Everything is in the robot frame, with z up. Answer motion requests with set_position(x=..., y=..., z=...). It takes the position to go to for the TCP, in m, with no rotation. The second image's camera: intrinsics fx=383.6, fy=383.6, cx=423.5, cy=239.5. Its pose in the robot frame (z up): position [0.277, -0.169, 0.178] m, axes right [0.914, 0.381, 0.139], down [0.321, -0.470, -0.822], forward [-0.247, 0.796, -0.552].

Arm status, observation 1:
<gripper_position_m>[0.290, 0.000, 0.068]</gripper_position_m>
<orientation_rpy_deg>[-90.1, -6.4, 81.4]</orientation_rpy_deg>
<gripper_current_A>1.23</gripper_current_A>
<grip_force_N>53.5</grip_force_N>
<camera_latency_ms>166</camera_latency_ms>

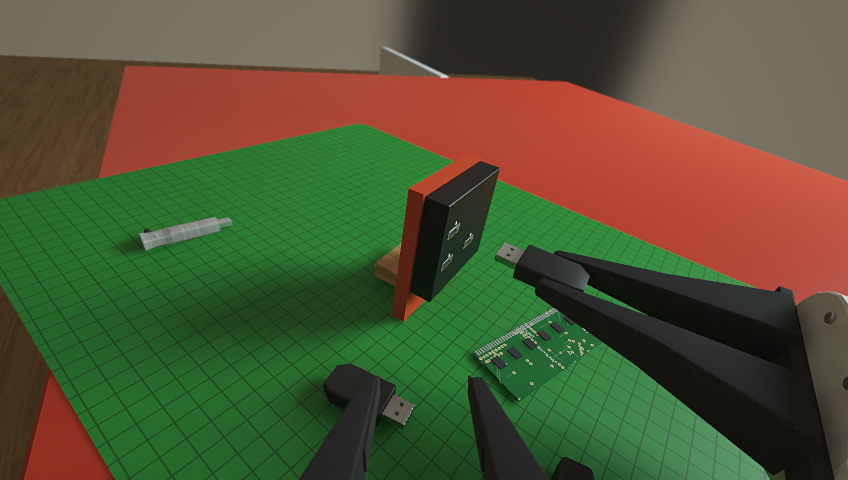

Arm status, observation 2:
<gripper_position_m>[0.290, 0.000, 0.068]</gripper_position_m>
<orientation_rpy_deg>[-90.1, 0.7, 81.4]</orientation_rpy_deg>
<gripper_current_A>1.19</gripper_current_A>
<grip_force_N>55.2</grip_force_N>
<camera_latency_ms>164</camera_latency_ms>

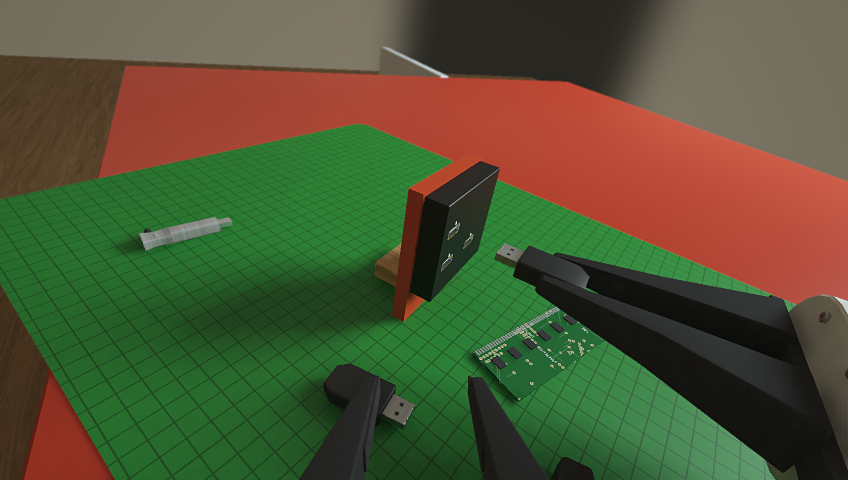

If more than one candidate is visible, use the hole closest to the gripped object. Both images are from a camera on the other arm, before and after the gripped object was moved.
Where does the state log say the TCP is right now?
[0.290, 0.000, 0.068]
